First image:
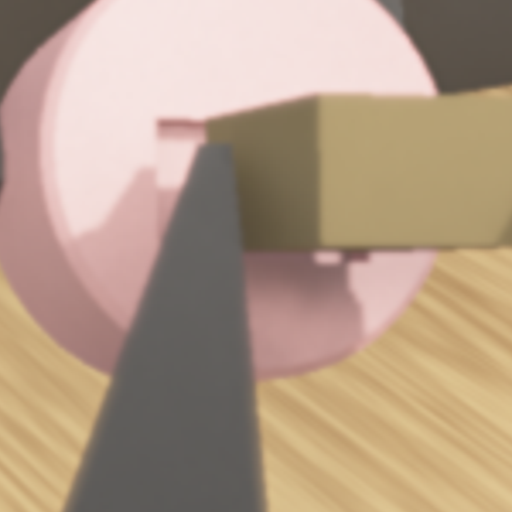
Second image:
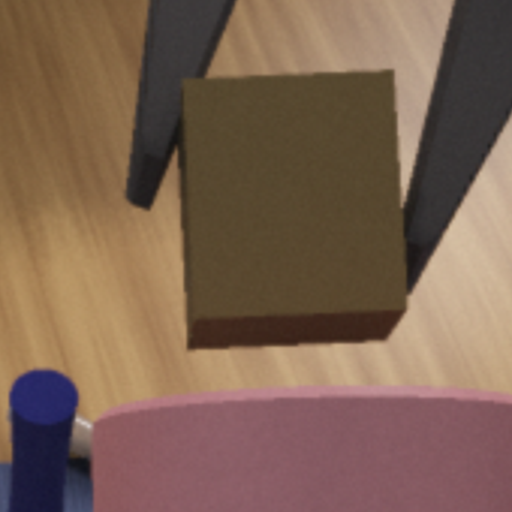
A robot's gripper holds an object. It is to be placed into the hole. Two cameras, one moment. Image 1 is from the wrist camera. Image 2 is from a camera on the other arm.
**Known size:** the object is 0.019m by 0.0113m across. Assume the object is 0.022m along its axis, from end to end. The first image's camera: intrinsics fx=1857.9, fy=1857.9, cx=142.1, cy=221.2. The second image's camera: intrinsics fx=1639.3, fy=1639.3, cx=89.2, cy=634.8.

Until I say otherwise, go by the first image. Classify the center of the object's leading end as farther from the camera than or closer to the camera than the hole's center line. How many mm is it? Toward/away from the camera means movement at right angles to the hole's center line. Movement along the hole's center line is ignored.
0.4 mm farther
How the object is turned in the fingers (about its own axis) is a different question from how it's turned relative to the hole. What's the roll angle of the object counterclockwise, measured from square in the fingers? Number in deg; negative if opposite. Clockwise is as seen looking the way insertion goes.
-1
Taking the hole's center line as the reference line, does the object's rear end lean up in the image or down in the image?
Down
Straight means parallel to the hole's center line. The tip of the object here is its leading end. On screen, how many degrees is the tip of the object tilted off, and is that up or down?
6°, up
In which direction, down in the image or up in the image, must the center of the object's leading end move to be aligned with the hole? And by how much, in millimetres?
0.9 mm up
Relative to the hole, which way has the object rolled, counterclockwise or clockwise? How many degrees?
1° counterclockwise
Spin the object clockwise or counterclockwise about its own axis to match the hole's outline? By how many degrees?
1° clockwise
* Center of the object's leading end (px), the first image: (307, 186)
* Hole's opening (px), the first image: (264, 191)
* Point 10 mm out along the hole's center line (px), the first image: (309, 173)
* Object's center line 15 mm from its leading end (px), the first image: (391, 175)
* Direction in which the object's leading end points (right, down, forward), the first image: [-0.35, 0.03, 0.94]
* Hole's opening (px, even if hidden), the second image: (303, 415)
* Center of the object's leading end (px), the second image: (293, 330)
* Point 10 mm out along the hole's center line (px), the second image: (302, 305)
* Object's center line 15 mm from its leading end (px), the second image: (285, 171)
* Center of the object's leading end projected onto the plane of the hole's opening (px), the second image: (294, 416)
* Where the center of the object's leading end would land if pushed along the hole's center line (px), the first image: (272, 199)
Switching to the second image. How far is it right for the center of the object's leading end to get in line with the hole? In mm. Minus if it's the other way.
0.8
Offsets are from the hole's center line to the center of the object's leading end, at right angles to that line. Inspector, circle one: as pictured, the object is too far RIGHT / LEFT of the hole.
Left
